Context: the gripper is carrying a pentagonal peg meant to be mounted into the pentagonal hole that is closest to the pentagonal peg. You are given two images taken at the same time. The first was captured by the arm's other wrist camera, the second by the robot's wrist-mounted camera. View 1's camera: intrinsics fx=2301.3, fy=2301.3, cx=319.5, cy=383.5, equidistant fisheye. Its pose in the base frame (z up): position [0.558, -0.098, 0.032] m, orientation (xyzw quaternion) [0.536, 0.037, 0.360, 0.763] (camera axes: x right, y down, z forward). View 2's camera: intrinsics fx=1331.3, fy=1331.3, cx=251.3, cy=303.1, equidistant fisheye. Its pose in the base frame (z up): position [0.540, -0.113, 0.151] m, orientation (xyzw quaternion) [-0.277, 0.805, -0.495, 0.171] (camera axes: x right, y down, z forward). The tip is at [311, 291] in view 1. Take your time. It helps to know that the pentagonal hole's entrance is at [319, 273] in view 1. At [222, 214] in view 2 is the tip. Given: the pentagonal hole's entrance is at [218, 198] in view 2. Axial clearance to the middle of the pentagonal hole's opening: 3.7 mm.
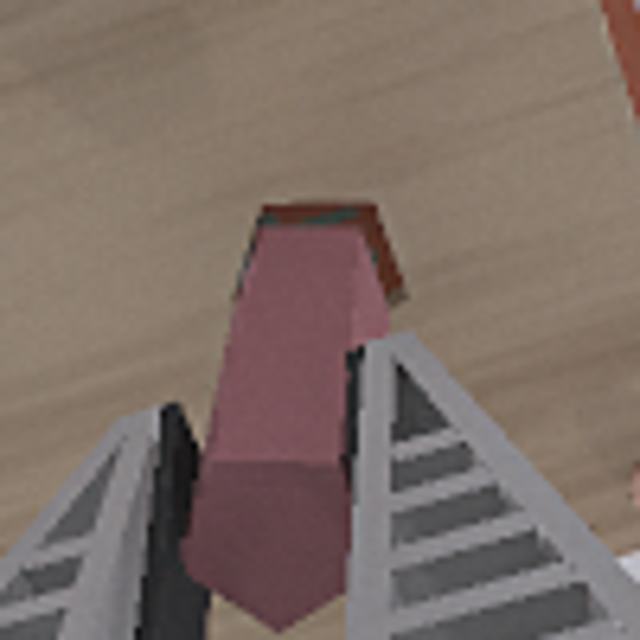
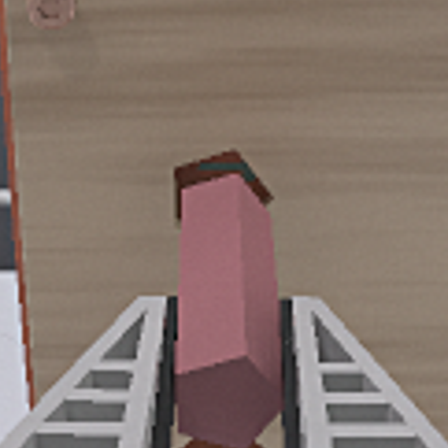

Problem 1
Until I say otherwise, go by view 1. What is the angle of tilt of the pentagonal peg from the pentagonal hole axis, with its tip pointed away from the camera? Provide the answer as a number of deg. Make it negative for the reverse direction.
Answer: 4
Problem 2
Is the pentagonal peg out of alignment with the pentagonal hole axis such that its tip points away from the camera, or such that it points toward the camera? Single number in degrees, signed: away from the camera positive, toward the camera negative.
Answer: 4
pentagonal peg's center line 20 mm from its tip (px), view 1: [295, 409]
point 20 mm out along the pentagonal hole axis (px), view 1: [320, 406]
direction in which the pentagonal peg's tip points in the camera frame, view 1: [0.04, -0.39, 0.92]
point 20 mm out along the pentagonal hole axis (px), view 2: [215, 271]
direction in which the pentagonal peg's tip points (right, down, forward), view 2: [-0.03, -0.52, 0.85]
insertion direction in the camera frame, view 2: [-0.01, -0.45, 0.89]
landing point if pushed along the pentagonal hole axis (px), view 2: [222, 202]
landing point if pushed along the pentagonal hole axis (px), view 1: [311, 268]
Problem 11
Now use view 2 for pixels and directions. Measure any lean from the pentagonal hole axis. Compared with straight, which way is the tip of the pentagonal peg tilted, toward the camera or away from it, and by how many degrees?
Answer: Toward the camera, 4°
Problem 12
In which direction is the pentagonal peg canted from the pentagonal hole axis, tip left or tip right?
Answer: left
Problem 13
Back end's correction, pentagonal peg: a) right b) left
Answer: b
